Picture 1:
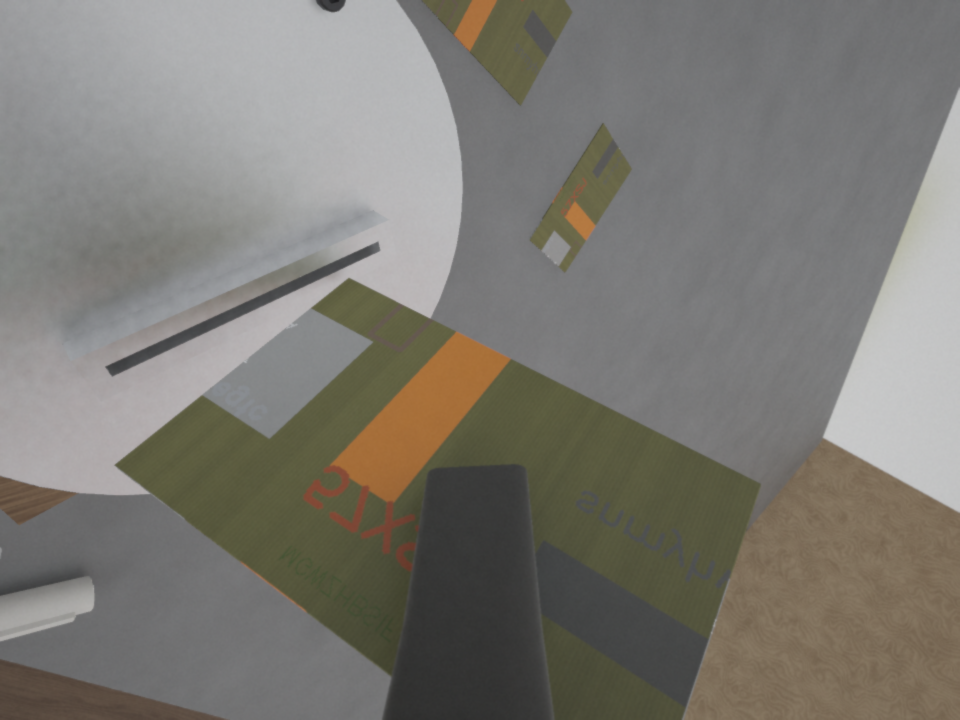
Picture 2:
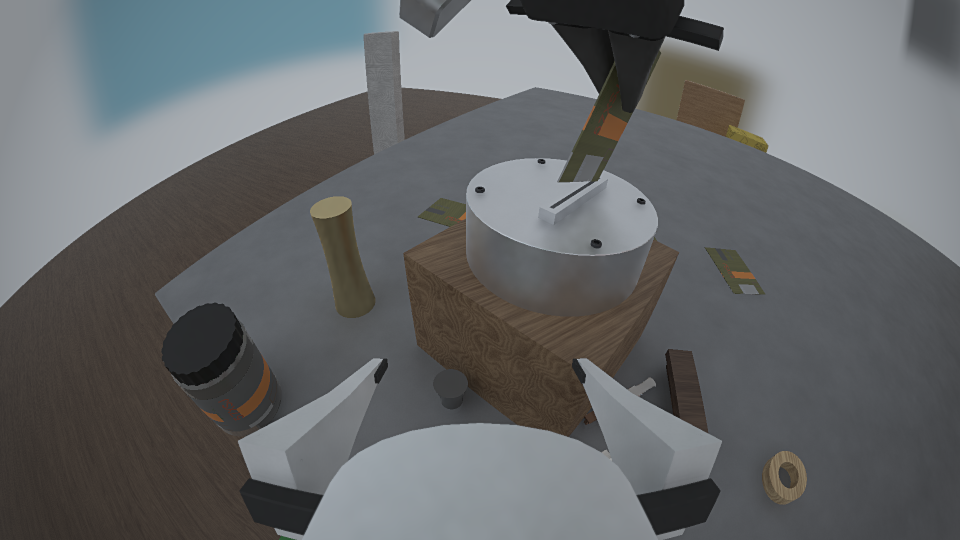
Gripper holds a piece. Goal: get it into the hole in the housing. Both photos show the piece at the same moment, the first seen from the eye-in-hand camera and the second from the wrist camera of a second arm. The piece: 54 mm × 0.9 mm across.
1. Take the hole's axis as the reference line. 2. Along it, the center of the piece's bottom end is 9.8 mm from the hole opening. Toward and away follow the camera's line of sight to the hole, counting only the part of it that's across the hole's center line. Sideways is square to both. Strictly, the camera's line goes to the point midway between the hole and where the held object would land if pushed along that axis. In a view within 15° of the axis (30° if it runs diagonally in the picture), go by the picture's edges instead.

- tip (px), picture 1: (249, 358)
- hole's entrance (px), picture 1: (259, 301)
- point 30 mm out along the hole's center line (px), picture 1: (336, 378)
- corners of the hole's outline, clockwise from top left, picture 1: (104, 366), (378, 241), (380, 250), (111, 376)
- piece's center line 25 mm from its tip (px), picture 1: (356, 422)
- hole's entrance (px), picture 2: (577, 191)
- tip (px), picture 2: (579, 181)
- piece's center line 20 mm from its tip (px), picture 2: (596, 148)
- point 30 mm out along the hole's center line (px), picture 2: (586, 140)
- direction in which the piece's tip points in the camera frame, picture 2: [-0.35, 0.78, 0.52]
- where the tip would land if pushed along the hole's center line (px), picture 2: (576, 197)
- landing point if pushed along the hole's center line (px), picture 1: (228, 334)

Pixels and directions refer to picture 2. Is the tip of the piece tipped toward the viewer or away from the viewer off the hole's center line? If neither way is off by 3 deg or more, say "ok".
toward

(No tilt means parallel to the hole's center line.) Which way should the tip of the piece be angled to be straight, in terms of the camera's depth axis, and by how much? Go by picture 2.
Away from the camera, 12°

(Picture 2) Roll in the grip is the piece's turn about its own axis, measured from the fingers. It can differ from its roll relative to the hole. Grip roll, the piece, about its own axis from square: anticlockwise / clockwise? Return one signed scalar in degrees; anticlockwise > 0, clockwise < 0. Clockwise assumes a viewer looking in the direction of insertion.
2

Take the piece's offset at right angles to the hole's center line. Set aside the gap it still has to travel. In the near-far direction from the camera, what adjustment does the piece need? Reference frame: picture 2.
Move it farther from the camera.

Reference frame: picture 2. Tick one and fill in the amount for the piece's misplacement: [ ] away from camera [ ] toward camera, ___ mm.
Toward camera, 8 mm

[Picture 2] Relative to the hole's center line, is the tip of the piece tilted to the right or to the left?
left

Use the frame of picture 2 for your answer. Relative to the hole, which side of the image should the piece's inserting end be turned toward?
Right

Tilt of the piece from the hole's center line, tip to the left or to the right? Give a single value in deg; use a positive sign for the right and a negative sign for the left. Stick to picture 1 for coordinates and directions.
-14

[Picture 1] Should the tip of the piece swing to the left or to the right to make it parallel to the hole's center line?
right
